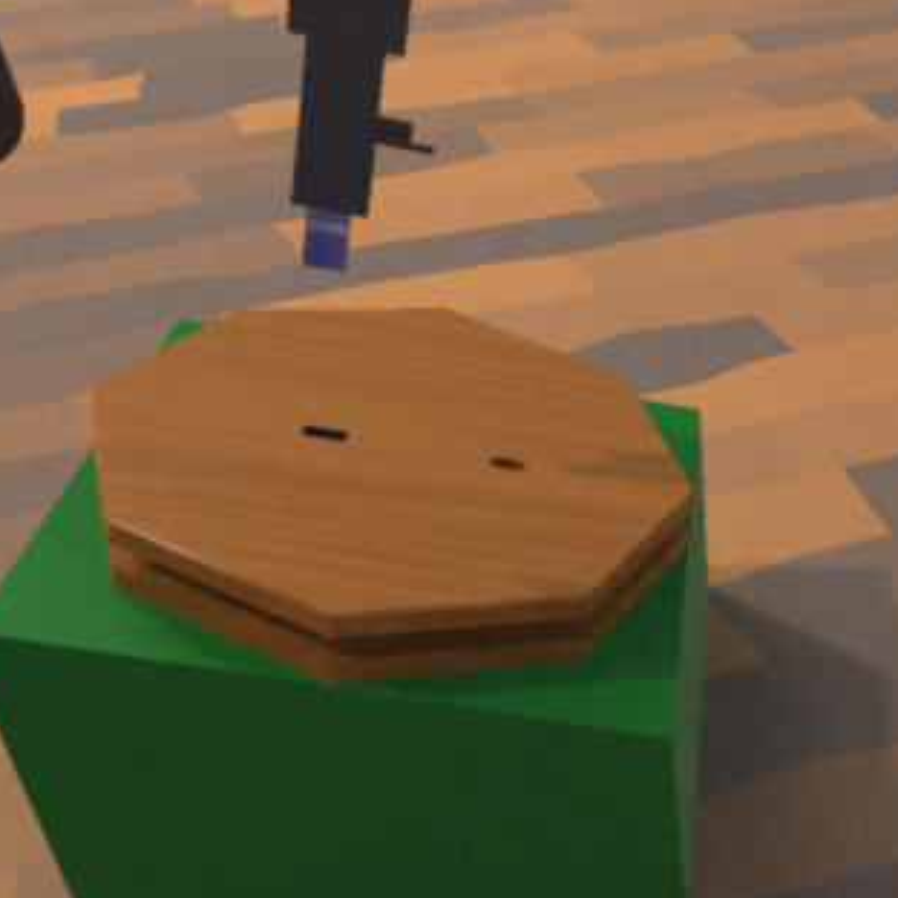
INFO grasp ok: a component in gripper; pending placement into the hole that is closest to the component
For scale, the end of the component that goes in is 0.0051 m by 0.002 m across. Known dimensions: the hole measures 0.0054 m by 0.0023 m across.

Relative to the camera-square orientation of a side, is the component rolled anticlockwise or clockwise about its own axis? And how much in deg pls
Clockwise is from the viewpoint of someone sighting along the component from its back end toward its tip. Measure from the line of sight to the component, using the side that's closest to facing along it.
Hard to tell from this view: somewhere between 15° clockwise and 15° anticlockwise. I'd look again from closer, or from another side.
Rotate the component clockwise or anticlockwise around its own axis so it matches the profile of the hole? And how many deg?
Hard to tell from this view: probably between 33° clockwise and 3° clockwise. I'd look again from closer, or from another side.
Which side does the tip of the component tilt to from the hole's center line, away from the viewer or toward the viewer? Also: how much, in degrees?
24° toward
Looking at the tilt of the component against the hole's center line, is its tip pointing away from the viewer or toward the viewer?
Toward
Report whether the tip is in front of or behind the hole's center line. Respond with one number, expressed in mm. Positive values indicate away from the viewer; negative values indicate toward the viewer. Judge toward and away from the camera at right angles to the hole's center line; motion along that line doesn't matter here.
-2
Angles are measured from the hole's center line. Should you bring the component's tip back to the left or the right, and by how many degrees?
The right, 5°
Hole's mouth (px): (325, 433)
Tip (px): (323, 268)
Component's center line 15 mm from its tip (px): (336, 133)
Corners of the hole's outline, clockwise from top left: (305, 425), (348, 432), (344, 441), (301, 434)
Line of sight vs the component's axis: 88°
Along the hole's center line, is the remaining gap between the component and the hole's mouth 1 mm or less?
No
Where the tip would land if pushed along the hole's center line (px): (322, 439)
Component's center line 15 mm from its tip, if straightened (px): (324, 140)
